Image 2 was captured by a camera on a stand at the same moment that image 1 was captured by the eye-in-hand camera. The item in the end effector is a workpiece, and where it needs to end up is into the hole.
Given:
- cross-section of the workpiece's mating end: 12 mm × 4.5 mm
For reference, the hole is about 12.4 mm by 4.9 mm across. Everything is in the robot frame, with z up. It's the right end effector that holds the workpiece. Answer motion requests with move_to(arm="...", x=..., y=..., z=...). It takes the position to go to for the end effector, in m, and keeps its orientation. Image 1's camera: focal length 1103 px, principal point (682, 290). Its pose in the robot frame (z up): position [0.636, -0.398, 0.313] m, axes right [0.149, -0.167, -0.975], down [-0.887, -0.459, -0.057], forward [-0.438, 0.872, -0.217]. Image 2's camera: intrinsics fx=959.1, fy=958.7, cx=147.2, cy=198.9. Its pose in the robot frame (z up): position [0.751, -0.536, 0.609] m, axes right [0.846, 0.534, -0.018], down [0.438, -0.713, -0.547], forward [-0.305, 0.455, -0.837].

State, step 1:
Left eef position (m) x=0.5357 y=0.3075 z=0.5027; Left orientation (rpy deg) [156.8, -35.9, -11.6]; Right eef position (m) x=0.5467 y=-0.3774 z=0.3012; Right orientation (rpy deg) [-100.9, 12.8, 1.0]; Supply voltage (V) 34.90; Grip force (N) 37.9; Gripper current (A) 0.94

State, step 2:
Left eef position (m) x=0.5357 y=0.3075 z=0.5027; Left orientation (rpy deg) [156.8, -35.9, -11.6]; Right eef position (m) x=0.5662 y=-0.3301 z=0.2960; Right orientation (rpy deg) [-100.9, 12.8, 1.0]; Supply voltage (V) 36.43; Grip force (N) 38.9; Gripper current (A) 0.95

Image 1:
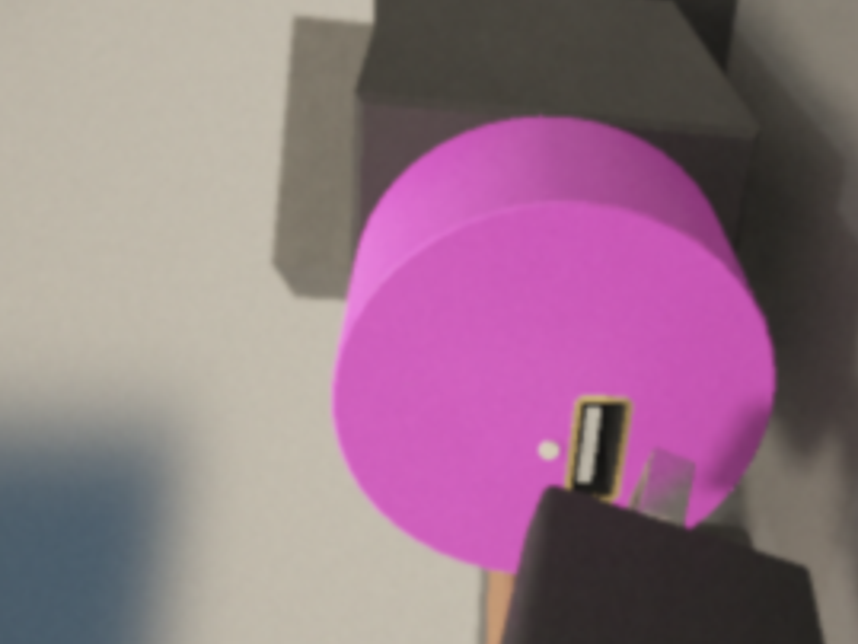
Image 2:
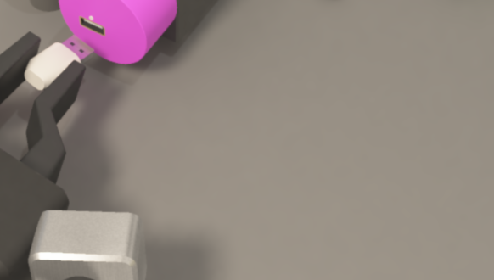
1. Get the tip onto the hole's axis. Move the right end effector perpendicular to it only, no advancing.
move_to(arm="right", x=0.5659, y=-0.3301, z=0.3010)
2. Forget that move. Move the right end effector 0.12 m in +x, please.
move_to(arm="right", x=0.6862, y=-0.3301, z=0.2960)
